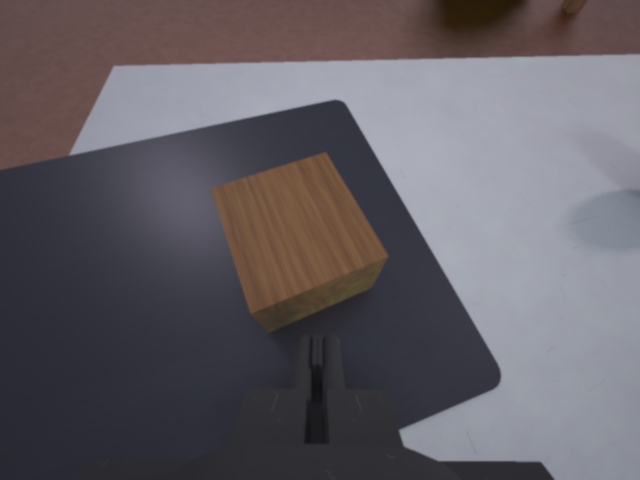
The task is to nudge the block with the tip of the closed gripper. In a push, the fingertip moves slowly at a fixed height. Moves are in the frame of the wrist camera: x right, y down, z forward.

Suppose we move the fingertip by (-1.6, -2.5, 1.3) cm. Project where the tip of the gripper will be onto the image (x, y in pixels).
(284, 285)

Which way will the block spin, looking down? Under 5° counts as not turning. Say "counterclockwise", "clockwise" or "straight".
clockwise

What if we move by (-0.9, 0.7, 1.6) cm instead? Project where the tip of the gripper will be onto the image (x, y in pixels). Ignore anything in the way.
(298, 351)

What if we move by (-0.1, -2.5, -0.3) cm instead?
(313, 292)

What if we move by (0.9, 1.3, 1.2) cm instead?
(336, 367)
